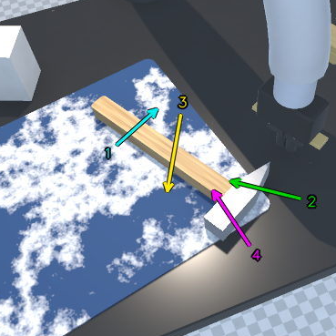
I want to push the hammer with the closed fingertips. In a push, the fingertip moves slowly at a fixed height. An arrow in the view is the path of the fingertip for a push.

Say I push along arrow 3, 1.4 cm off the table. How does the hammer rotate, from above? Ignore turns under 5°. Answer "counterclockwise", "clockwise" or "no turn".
counterclockwise
